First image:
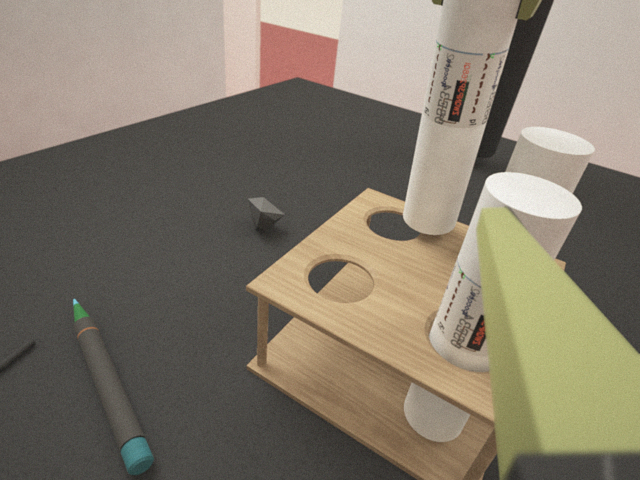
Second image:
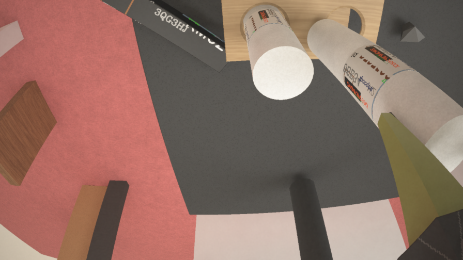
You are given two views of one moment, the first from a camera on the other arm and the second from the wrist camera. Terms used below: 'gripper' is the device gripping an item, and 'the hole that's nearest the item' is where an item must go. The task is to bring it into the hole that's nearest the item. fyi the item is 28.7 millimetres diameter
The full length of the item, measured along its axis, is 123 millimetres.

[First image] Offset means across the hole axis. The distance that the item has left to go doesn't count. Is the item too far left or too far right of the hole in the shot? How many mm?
Right, 18.0 mm

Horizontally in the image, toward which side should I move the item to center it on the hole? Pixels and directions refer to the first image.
The left.

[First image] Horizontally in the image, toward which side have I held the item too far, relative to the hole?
The right.

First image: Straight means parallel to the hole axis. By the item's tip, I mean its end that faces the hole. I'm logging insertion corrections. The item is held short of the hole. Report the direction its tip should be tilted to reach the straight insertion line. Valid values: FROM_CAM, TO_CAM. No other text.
TO_CAM

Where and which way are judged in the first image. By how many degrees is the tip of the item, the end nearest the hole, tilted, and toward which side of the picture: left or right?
3° to the right

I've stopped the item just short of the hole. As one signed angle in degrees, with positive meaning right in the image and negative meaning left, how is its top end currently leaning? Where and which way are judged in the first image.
-3°
